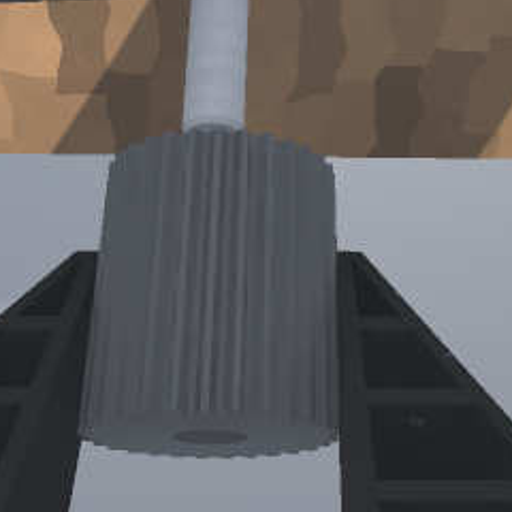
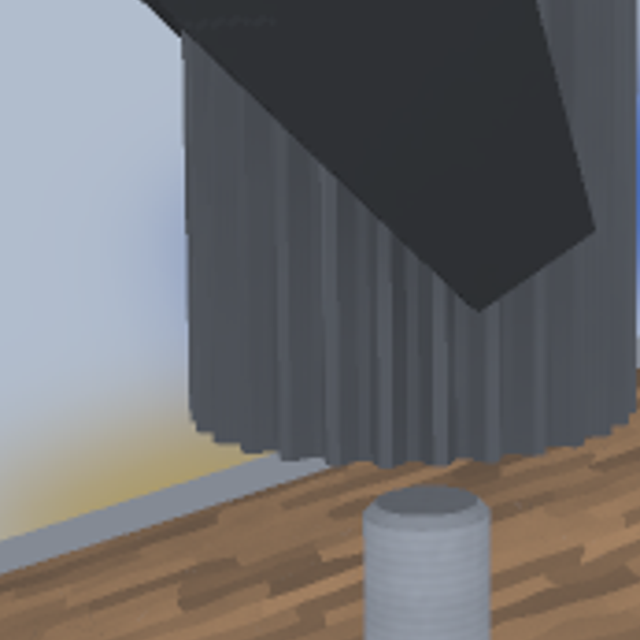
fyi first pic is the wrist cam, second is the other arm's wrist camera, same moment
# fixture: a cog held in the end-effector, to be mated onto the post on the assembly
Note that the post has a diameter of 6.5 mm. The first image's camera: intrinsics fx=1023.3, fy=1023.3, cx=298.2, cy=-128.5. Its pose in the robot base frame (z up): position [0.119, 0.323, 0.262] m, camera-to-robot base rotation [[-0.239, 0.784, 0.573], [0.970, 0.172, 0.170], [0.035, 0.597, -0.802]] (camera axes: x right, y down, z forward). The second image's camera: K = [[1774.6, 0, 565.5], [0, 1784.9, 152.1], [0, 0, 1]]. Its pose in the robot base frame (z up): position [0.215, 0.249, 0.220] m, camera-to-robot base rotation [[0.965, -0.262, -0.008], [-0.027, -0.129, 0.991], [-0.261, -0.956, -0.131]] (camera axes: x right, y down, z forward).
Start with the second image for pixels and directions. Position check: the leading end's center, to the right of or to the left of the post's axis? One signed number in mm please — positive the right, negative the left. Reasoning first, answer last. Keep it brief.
Leading end at (415, 407), post at (426, 500)
Gap along the axis ≈ 4.5 mm
Pushed straight on, it lands at (415, 494)
Its miss has a component of 10.5 px to the left
Scale that way ≈ 19.51 px/mm
Offset = 10.5 / 19.51 = 0.5 mm
=> -0.5
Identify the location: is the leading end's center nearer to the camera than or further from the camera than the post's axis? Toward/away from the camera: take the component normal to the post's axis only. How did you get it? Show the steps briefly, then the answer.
The second image: leading end at (415, 407), post at (426, 500)
The first image: leading end at (222, 175), post at (212, 133)
Let g be the gap along the axis, d the offset away from the second image's camera, and s the offset to the right in the second image
s ≈ -0.5 mm
In the second image it looks 4.7 mm out along the axis: 0.96 g + 0.29 d = 4.7
In the first image it looks 1.2 mm across the axis (right is positive): 1.0 d - 0.1 s = 1.2
Solving: g = 4.5 mm, d = 1.2 mm
=> further
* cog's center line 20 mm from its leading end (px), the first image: (212, 393)
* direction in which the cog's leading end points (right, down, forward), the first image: [0.00, -0.79, 0.62]
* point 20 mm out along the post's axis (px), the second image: (423, 107)
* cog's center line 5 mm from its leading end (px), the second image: (414, 311)
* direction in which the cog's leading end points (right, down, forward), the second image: [0.00, 1.00, 0.10]
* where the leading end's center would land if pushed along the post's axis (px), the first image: (224, 132)
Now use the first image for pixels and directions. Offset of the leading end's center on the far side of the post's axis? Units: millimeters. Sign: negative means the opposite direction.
-0.4
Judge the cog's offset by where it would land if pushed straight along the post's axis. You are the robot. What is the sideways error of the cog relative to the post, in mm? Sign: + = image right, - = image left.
+1.2 mm
